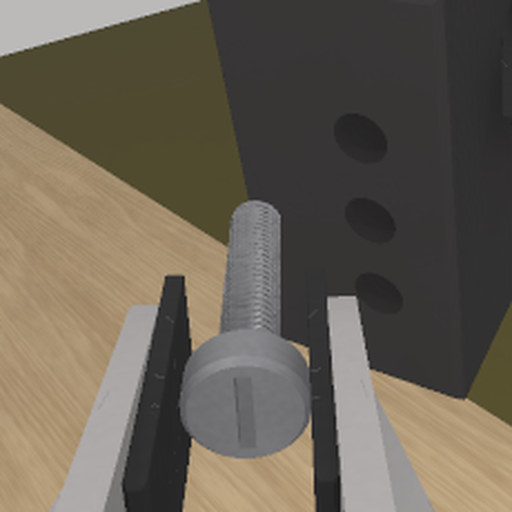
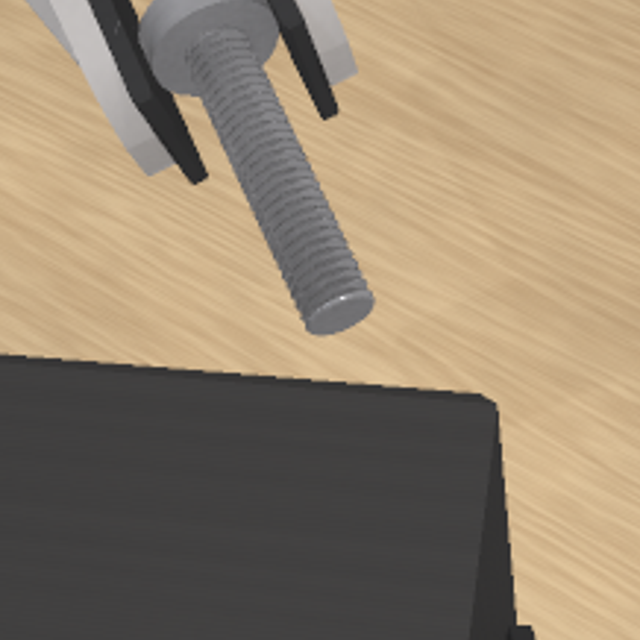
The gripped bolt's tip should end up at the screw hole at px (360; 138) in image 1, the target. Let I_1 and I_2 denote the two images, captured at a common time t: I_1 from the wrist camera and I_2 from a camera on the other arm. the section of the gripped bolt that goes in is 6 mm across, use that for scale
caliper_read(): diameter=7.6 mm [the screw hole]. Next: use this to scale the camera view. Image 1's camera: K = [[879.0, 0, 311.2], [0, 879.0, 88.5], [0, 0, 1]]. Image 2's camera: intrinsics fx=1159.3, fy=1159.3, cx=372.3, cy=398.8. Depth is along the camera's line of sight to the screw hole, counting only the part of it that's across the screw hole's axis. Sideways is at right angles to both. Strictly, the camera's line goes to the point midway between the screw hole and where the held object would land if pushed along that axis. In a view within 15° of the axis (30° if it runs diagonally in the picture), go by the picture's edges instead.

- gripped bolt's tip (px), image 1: [255, 221]
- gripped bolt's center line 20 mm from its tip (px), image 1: [249, 330]
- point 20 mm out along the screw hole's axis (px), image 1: [279, 238]
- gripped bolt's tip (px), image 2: [341, 317]
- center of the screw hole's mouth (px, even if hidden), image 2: [216, 494]
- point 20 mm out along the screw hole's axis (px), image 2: [270, 254]
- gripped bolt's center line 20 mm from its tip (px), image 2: [246, 114]
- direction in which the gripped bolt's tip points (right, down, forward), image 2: [0.40, 0.86, -0.32]
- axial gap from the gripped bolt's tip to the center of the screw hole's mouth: 1.62 cm
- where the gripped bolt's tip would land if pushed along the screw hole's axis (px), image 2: [304, 514]
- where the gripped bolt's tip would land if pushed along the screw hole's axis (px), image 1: [321, 145]

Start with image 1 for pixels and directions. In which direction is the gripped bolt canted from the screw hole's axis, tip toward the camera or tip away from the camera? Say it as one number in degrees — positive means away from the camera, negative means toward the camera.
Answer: 27.0

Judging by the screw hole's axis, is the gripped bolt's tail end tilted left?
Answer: no

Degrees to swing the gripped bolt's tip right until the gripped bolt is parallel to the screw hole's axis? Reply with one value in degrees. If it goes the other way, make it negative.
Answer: 19.4

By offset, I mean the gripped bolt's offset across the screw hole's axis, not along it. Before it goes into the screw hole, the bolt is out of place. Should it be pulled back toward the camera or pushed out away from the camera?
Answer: Pulled back

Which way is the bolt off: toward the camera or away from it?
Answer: Away from the camera, 5.5 mm.
